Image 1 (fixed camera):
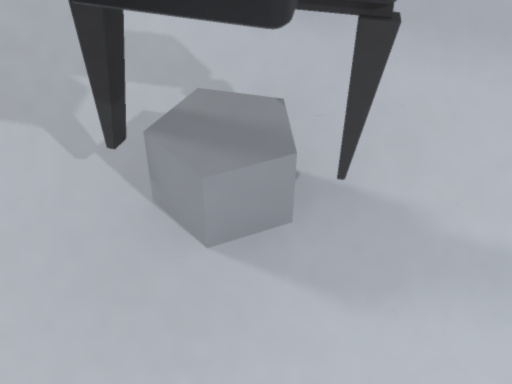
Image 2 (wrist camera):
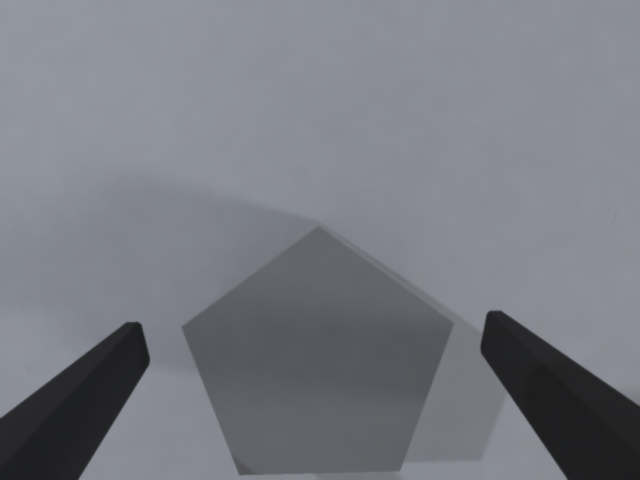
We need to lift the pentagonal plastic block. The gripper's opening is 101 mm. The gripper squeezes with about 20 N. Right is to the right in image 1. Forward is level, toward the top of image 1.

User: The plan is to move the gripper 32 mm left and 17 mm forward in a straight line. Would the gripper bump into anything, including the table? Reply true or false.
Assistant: true
